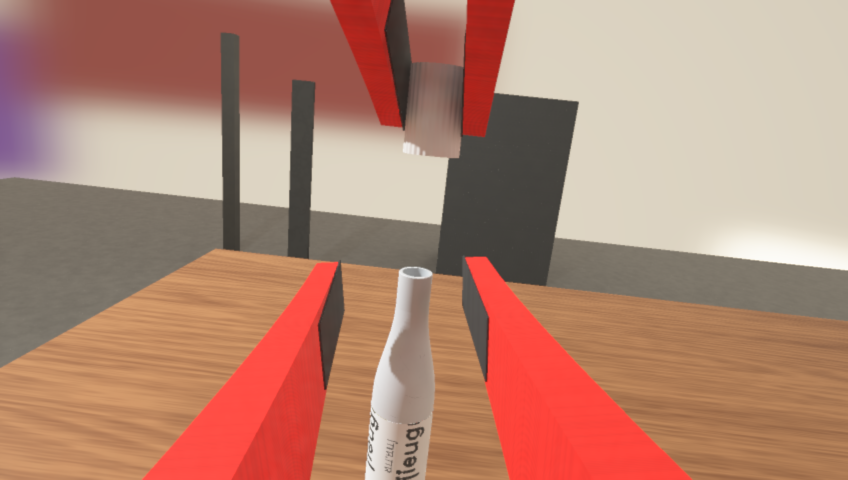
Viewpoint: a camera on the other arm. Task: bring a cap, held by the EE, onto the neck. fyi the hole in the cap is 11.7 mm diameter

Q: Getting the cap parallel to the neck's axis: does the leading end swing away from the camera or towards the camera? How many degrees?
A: away, 2 degrees
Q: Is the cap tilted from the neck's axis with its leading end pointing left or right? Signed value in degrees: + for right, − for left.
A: 0
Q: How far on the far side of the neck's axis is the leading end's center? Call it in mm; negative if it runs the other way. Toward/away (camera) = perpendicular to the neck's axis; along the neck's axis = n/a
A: 0.7
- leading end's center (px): [431, 154]
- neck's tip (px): [416, 272]
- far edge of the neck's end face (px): [416, 267]
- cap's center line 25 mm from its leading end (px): [439, 68]
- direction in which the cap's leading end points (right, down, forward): [-0.10, 0.97, 0.23]
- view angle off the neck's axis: 71 degrees
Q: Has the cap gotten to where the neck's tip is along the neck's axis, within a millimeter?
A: no
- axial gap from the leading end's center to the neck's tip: 37.7 mm
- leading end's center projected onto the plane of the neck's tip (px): [418, 271]
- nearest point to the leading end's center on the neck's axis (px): [428, 154]
